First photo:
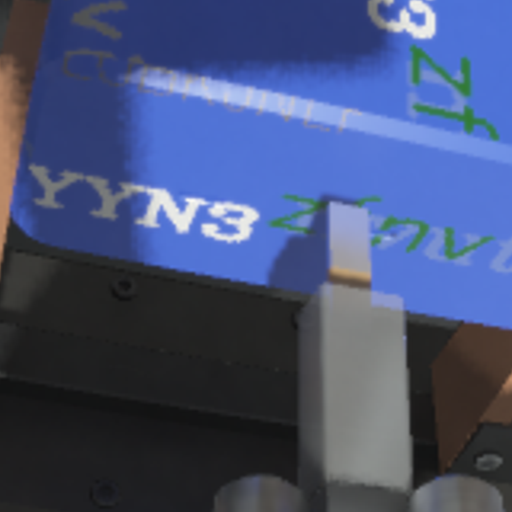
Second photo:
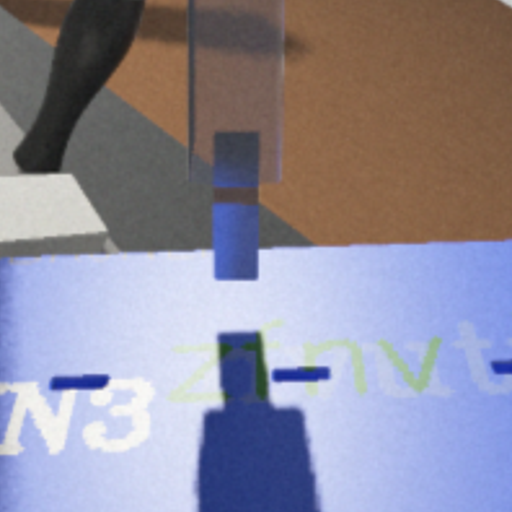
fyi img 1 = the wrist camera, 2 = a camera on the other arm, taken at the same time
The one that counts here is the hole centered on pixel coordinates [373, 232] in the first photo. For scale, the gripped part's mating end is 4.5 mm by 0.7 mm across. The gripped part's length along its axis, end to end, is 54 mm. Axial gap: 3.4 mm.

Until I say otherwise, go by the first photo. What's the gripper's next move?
Tilt the gripped part's tail end 2° left, pivoting on its leading end. Turn it 2° counterclockwise, as seen from its tail end. Move the gripped part 0.3 cm right and 1.1 cm to the far side. Then guide it straight in.

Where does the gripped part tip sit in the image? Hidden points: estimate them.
(348, 206)

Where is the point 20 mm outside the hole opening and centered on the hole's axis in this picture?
(372, 387)

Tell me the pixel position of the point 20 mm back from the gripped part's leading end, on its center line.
(352, 371)

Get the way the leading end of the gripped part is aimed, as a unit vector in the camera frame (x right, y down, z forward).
[-0.03, -0.83, 0.56]

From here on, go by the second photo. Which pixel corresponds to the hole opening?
(301, 374)

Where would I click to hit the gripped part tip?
(236, 278)

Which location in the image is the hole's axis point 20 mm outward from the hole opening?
(298, 178)

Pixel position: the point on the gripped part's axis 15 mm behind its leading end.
(236, 139)

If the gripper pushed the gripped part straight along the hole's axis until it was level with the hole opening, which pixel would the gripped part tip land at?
(237, 308)

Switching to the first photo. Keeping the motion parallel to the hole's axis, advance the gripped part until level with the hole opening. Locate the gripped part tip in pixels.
(348, 181)
